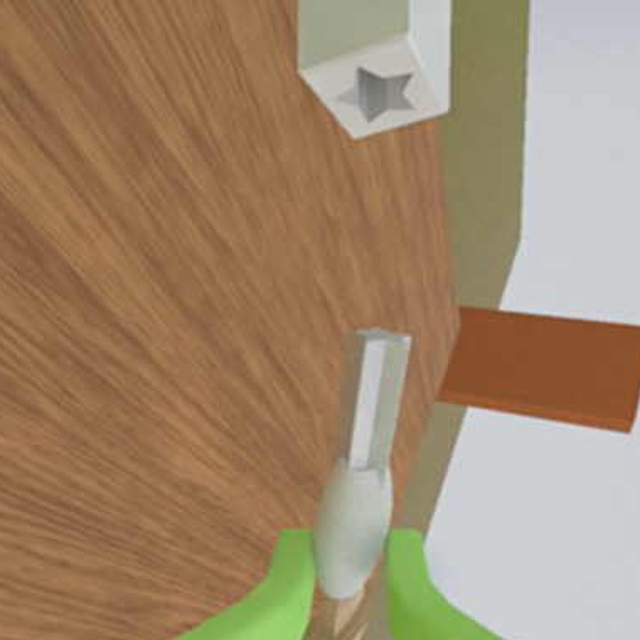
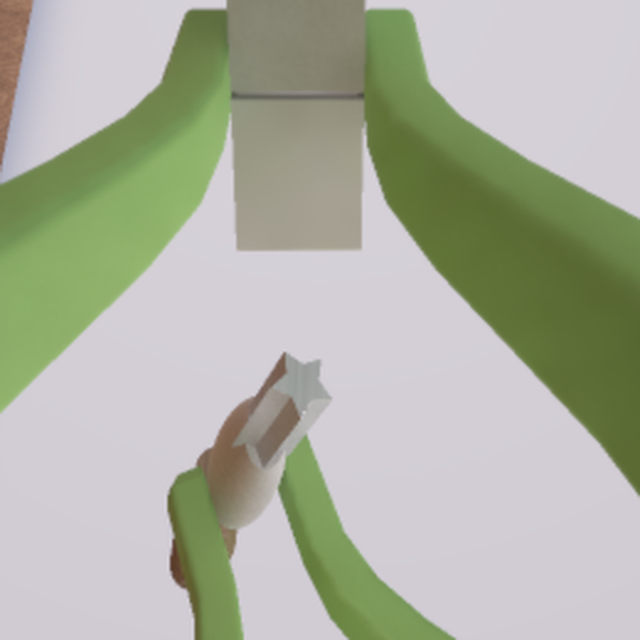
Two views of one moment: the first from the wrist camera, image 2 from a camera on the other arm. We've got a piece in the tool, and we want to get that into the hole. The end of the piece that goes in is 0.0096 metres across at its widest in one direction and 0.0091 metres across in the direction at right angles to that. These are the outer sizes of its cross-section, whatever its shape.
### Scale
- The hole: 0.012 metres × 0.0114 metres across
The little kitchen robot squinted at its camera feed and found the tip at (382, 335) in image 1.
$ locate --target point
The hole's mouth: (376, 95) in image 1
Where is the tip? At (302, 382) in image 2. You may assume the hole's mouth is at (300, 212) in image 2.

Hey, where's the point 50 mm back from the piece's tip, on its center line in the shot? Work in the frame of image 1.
(340, 601)
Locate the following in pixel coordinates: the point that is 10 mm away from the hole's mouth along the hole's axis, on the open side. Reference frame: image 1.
(376, 173)
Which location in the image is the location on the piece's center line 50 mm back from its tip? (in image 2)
(222, 495)
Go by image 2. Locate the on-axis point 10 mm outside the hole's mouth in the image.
(300, 275)
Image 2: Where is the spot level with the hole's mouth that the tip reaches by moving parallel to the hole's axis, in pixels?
(300, 199)
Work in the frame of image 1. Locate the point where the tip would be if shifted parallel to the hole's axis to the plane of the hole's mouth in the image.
(384, 107)
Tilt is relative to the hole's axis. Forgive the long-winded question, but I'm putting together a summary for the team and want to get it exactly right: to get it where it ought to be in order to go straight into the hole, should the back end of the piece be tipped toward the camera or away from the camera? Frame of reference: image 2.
Toward
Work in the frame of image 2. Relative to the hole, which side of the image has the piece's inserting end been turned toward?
Right
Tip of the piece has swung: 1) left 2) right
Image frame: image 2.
2
